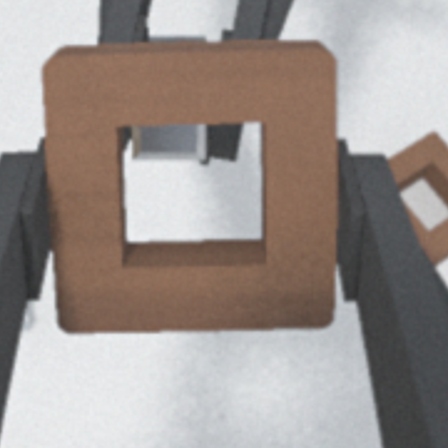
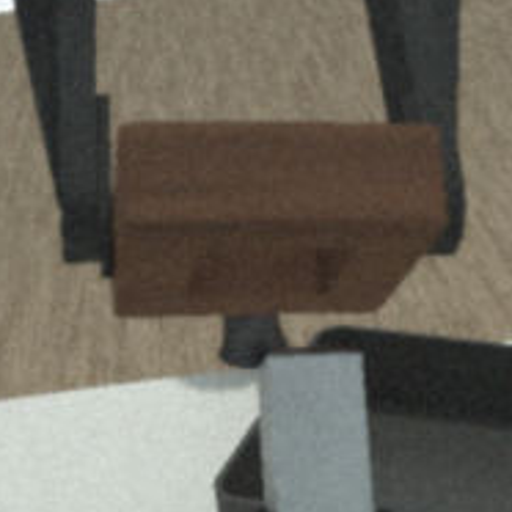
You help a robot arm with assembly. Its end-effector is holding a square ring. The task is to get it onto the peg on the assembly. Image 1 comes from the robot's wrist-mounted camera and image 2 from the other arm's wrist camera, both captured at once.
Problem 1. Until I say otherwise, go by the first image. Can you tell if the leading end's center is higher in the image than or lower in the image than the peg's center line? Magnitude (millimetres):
lower, 6 mm
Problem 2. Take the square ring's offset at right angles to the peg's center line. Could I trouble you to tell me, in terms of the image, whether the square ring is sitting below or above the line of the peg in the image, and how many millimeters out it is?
Below, 6 mm
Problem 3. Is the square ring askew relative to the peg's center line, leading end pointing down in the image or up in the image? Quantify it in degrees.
up, 3.9 degrees
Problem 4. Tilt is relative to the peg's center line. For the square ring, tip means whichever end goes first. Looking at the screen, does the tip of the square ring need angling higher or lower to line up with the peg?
Lower
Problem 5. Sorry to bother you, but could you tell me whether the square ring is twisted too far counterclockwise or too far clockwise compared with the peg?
Counterclockwise
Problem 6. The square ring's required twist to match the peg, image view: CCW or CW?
CW
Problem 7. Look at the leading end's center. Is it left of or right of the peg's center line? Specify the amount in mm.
right, 4 mm
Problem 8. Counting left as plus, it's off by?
-4 mm
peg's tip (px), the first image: [168, 124]
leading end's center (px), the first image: [192, 174]
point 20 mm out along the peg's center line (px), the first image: [167, 143]
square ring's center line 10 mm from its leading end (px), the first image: [192, 191]
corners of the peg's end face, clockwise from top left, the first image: [140, 96], [197, 96], [197, 153], [140, 152]
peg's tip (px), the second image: [306, 352]
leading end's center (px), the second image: [266, 273]
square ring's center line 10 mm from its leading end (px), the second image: [261, 200]
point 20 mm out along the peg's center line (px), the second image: [295, 196]
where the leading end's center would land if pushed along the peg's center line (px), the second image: [272, 362]
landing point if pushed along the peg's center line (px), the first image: [192, 162]
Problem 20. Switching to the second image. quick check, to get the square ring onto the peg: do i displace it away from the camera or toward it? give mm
toward the camera, 5 mm
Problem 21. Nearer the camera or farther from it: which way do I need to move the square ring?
Nearer the camera.
